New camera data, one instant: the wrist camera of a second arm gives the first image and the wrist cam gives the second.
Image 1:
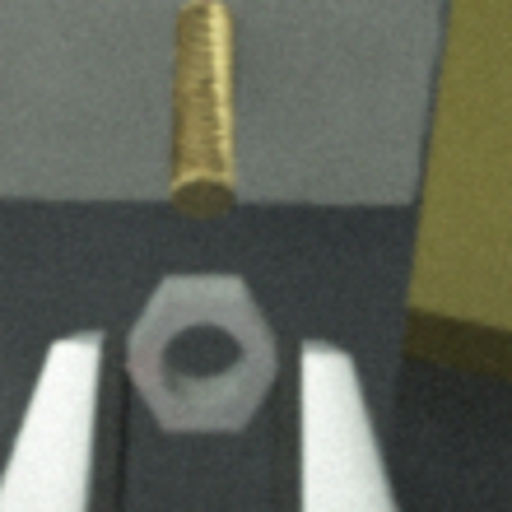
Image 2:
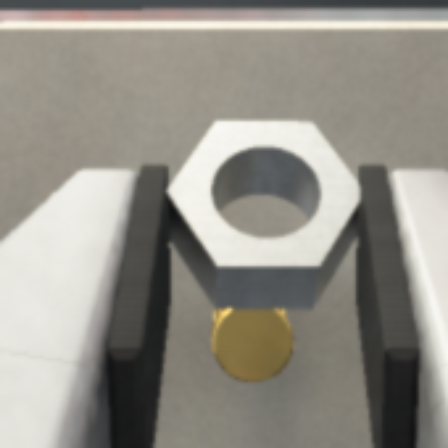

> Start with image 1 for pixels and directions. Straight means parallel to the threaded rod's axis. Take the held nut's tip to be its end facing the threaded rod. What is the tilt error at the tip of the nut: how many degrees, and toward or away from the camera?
33° away from the camera
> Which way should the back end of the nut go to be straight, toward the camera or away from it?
Away from the camera, by 33°.
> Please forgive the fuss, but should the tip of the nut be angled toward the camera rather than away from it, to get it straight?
Yes
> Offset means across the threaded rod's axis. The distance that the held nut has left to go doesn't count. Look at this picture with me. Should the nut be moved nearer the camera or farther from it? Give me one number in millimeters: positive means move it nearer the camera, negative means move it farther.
-10 mm
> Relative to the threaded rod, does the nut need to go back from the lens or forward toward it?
Back from the lens, 10 mm.
